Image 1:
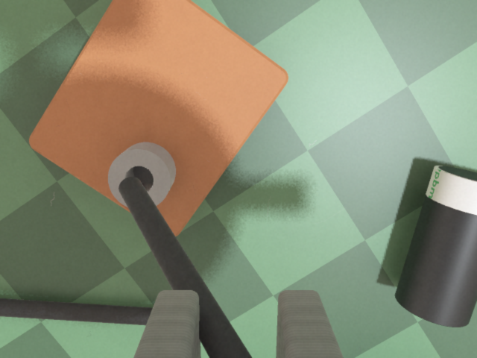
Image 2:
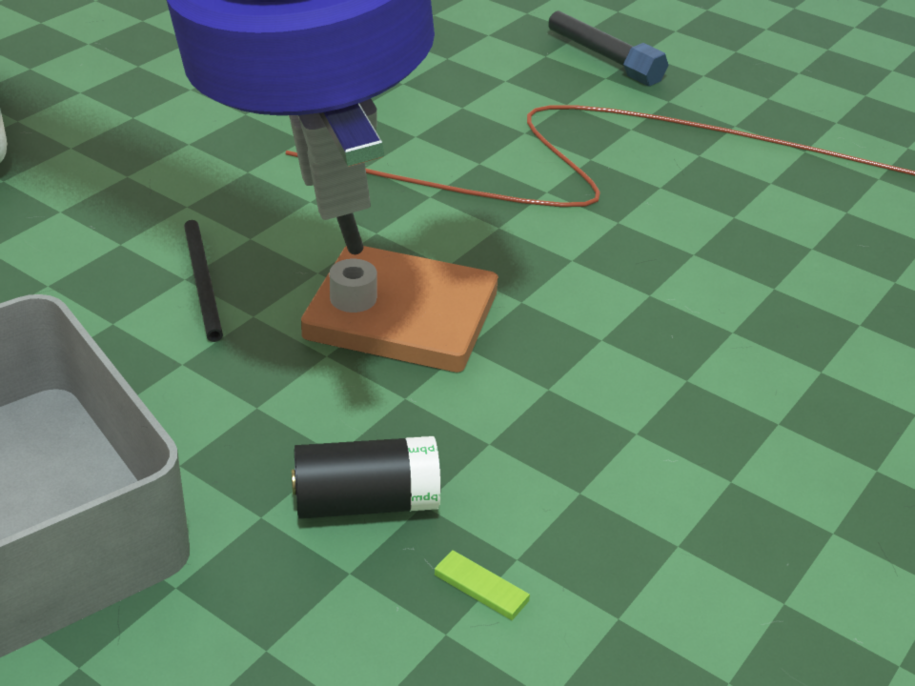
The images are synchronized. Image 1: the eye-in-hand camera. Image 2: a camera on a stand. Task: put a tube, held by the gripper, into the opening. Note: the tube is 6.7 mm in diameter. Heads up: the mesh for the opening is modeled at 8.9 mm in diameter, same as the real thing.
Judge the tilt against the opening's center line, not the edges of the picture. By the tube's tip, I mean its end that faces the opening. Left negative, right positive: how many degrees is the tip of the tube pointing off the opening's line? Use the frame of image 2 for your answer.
8°
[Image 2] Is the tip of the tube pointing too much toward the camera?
No
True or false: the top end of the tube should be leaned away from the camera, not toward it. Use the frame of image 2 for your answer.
True
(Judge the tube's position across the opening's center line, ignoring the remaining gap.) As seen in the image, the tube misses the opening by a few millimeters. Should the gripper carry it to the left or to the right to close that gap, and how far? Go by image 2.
To the left, 1.0 mm
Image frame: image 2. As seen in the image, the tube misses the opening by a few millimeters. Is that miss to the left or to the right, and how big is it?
To the right, 1.0 mm
